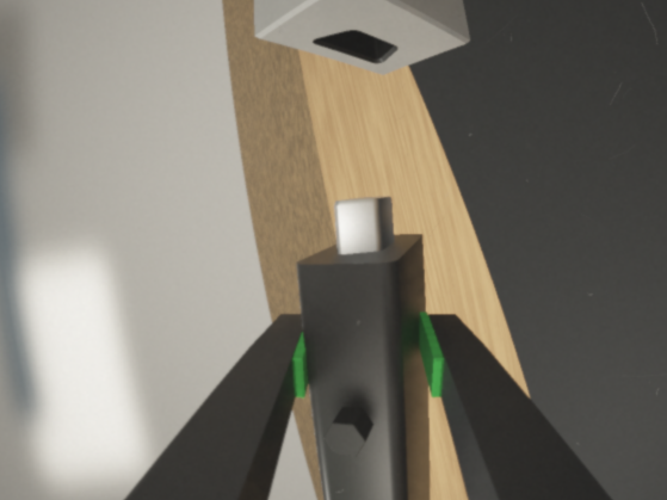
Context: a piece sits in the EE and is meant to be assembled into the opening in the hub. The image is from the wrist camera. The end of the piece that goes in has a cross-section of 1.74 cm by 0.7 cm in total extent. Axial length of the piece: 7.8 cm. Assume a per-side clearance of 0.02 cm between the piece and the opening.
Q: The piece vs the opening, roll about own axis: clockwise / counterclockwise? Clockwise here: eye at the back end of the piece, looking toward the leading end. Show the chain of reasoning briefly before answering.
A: Across its leading end, its midline runs from [348, 199] to [385, 196]
Matched to the opening, that would run from [353, 198] to [381, 197]
So it's rolled about 28° clockwise
Answer: clockwise
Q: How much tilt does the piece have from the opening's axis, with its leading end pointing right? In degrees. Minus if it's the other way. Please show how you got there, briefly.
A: Leading end at [366, 198]
50 mm back along its center line: [382, 448]
If it were straight, that would be at [392, 463]
The difference has a component of 8.8 px left
At about 5.14 px/mm, that's 8.8 / 5.14 = 1.7 mm
Its back end leans asin(1.7 / 50) = 2° that way, so its leading end points right
Answer: 2
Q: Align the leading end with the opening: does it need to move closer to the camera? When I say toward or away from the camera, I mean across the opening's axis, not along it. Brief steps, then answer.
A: Leading end at [366, 198], opening at [361, 46]
Gap along the axis ≈ 29.7 mm
Pushed straight in, it lands at [351, 42]
Its miss has a component of 4.5 px closer to the camera
Scale that way ≈ 2.2 px/mm
Offset = 4.5 / 2.2 = 2.0 mm
Answer: no
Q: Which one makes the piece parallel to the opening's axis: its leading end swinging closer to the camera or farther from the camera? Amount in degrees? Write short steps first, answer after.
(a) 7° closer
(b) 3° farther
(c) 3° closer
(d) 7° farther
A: If it were straight, the piece would be seen about 84° from end-on
It's seen about 91° from end-on
Its back end leans 91 - 84 = 7° farther from the camera, so its leading end points closer to the camera
Answer: d
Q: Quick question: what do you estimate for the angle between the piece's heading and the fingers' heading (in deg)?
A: 85
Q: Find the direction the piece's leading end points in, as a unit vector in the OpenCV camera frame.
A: [-0.06, -0.99, -0.08]
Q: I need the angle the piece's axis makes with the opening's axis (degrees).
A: 7
